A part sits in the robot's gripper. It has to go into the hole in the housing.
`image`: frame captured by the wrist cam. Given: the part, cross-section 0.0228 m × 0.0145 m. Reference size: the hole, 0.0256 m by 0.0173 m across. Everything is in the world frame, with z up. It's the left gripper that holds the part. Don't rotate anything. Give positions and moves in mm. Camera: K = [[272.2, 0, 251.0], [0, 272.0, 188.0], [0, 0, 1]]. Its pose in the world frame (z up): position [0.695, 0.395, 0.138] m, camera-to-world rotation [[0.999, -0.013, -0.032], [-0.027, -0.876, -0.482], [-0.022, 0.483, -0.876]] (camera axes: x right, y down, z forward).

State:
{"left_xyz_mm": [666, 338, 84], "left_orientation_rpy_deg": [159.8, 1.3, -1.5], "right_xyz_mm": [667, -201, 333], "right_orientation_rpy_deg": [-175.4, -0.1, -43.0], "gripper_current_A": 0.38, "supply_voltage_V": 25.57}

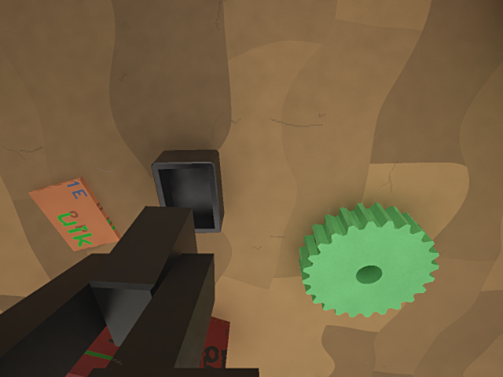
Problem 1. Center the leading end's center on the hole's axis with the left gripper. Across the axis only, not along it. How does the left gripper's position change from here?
[2, 4, 0]
